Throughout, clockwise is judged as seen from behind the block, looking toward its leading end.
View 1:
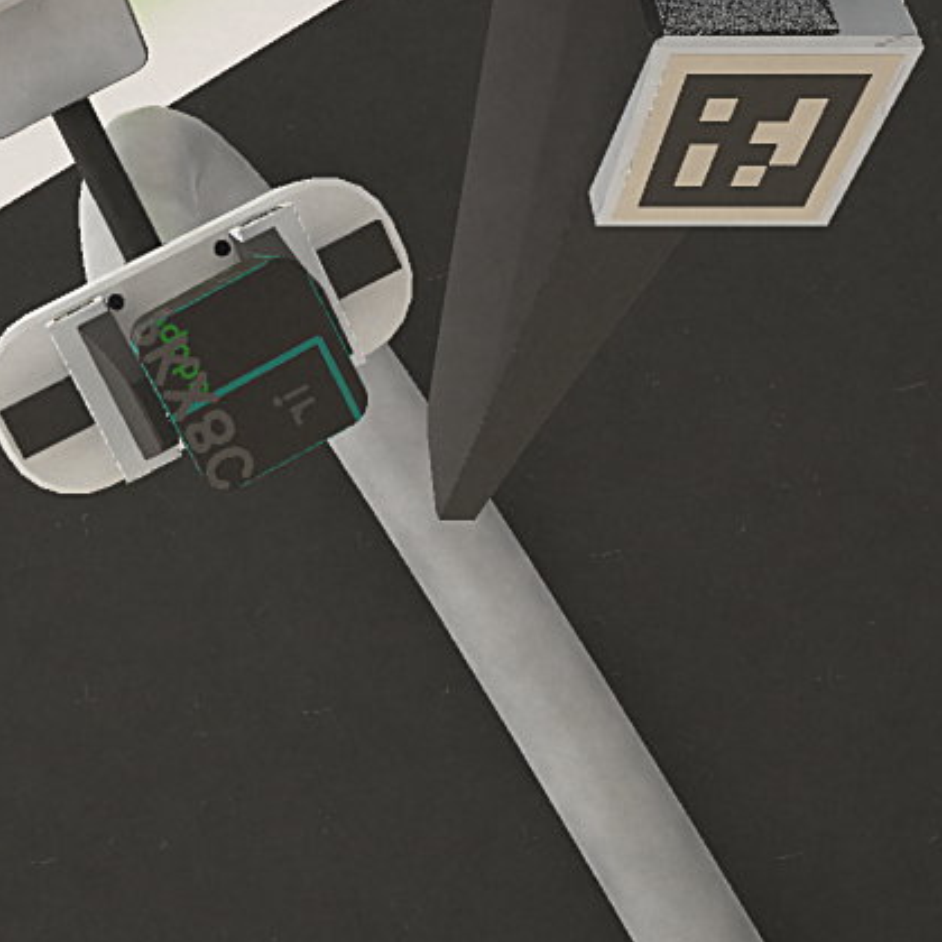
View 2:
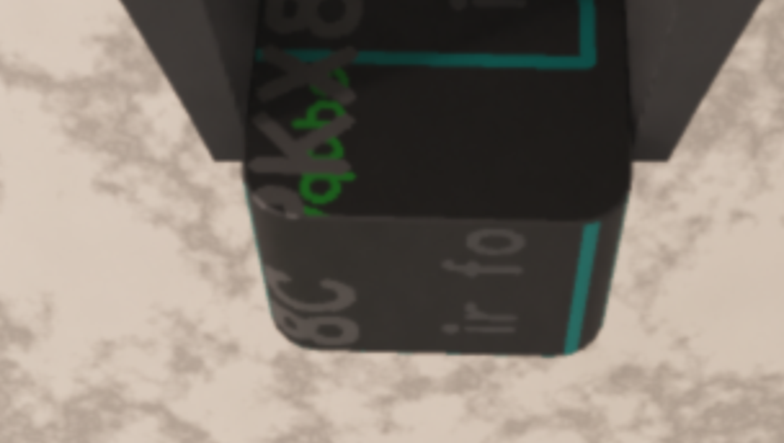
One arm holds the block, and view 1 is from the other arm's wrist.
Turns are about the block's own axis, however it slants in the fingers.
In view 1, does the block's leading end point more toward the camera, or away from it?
toward

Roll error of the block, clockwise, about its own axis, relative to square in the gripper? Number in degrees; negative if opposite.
1.7
